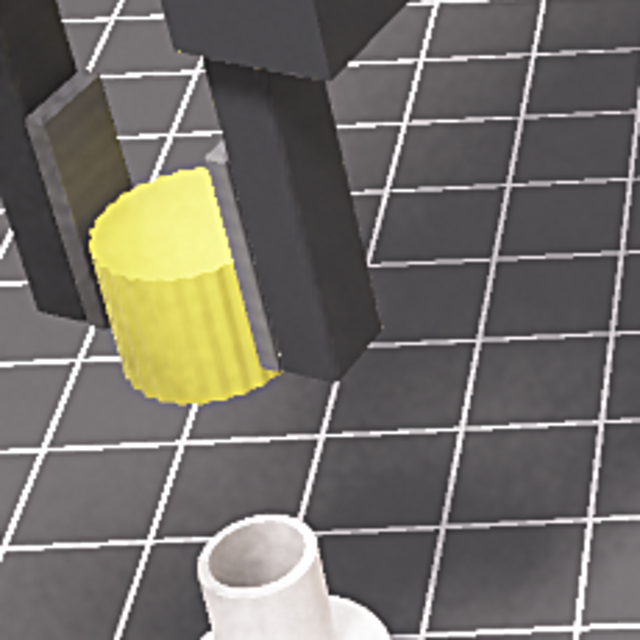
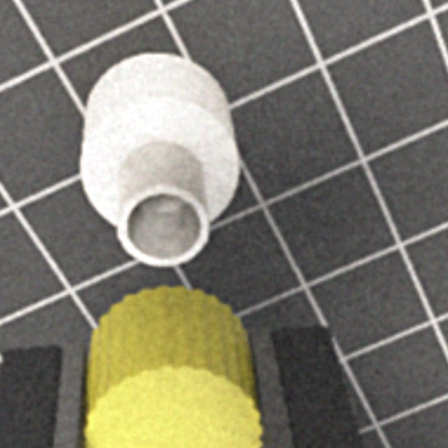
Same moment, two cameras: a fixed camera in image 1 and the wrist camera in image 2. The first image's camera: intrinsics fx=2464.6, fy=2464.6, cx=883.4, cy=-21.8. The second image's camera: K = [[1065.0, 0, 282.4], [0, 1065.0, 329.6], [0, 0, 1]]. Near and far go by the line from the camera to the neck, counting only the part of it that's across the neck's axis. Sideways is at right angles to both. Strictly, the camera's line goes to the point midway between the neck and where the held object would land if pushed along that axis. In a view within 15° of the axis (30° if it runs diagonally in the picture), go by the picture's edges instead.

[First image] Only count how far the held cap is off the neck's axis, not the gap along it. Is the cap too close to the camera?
No.
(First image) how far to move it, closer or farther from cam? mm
closer, 1 mm
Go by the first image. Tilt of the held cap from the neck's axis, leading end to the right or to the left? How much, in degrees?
1° right
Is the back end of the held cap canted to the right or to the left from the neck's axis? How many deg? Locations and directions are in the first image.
1° left
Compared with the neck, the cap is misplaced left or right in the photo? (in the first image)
Right
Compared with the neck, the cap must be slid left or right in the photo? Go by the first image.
Left
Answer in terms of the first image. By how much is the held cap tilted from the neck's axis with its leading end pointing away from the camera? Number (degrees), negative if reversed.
+1
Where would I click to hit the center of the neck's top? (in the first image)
(256, 554)
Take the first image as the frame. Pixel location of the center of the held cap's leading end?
(215, 344)
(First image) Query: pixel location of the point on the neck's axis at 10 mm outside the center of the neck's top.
(241, 487)
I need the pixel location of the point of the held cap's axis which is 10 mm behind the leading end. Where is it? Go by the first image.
(197, 270)
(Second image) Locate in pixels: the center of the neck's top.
(163, 227)
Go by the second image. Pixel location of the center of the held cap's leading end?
(169, 353)
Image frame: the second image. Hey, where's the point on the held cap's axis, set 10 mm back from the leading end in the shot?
(172, 403)
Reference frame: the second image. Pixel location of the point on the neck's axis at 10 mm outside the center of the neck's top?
(165, 263)
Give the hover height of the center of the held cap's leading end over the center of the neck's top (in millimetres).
29
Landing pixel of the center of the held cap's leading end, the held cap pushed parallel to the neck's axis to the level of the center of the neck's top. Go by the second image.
(164, 234)
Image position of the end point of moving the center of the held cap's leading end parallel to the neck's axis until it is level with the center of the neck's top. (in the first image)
(263, 547)
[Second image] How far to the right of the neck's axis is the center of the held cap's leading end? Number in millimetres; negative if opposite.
0
